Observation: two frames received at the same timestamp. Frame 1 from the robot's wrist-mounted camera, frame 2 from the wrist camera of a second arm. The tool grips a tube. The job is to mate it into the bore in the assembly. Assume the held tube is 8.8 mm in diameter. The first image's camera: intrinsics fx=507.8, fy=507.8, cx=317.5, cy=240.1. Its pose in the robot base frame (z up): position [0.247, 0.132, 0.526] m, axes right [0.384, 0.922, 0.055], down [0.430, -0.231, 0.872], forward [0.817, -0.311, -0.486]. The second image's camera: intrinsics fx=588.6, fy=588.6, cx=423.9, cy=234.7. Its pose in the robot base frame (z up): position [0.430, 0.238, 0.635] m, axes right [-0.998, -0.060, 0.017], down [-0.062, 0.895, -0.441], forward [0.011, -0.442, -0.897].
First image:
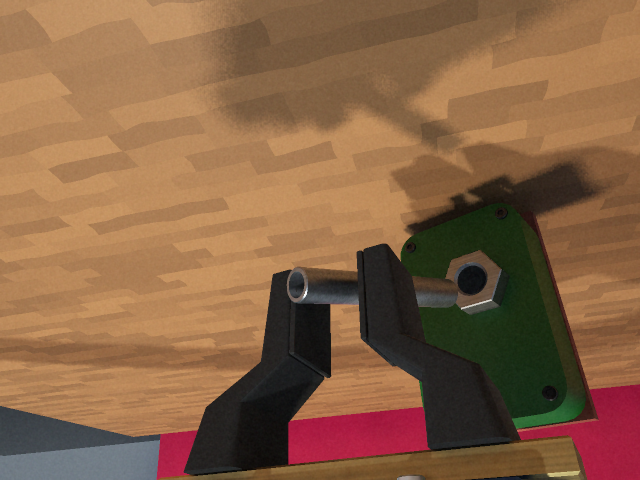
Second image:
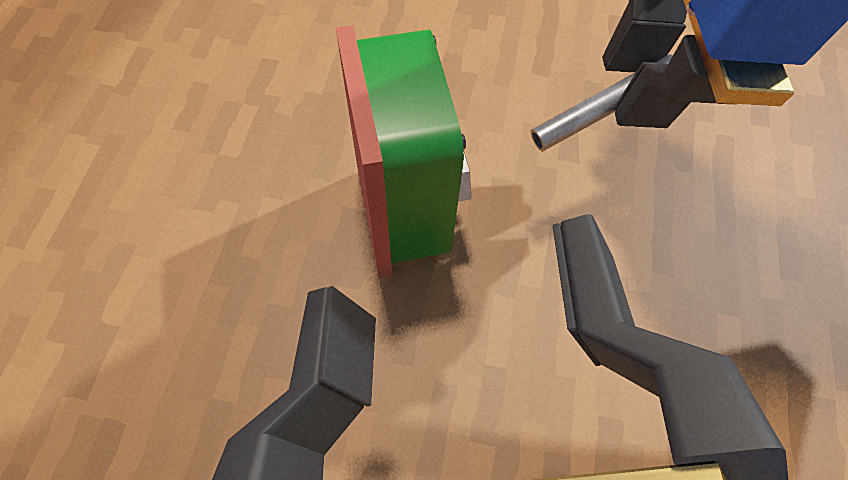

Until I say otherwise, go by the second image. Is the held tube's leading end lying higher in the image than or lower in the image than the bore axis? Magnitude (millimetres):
higher, 6.8 mm

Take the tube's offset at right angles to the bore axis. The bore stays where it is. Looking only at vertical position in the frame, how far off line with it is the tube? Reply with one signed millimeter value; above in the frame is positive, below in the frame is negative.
+6.8 mm

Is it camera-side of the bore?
Yes.

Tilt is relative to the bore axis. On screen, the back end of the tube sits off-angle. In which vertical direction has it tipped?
Up

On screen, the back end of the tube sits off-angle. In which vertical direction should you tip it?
Down
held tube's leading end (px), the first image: [446, 293]
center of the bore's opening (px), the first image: [470, 278]
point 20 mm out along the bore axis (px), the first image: [445, 260]
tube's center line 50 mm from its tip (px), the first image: [316, 285]
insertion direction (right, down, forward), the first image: [0.62, 0.35, 0.70]
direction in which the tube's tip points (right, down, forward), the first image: [0.79, 0.10, 0.60]
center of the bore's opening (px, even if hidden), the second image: [464, 172]
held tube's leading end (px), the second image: [537, 140]
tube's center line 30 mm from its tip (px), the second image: [610, 100]
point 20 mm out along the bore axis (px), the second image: [517, 163]
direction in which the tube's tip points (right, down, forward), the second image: [-0.87, 0.48, -0.07]
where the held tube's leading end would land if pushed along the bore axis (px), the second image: [467, 152]
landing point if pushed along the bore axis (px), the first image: [478, 313]
